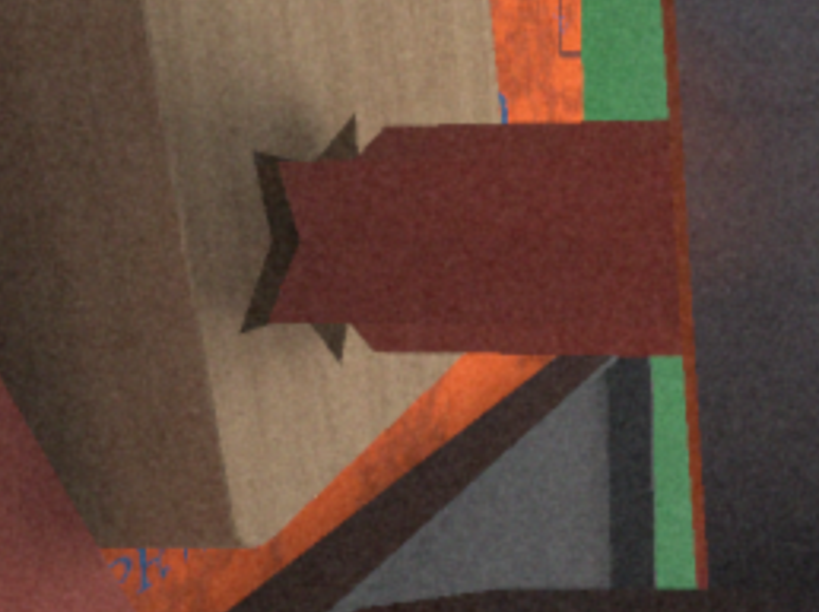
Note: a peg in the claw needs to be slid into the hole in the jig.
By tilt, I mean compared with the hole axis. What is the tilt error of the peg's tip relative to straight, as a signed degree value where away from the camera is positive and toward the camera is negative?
+8°

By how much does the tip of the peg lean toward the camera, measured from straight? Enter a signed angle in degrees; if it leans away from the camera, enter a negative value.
-8°
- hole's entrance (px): (322, 238)
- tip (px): (345, 238)
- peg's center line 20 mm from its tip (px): (470, 238)
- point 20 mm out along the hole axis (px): (457, 238)
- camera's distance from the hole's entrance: 17.6 cm
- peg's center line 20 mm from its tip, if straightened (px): (481, 238)
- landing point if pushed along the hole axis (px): (318, 238)
